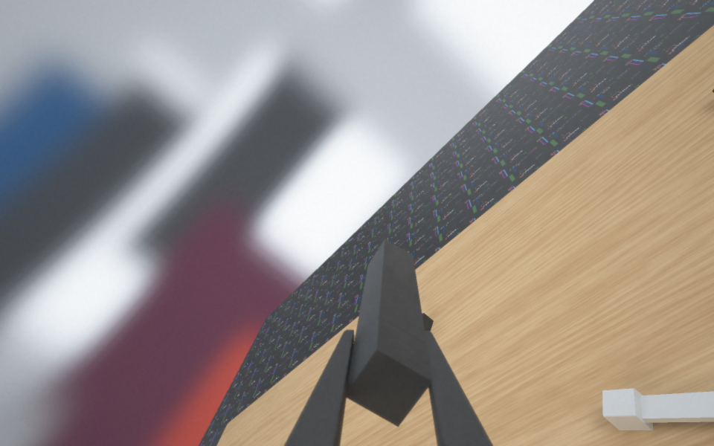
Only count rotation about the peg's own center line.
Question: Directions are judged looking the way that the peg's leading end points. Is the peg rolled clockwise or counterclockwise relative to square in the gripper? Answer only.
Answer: clockwise
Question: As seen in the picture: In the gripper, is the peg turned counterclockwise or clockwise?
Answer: clockwise
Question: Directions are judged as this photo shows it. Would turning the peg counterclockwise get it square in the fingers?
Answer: yes
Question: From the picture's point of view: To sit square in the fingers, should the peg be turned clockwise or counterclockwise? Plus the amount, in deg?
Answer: 32 degrees counterclockwise
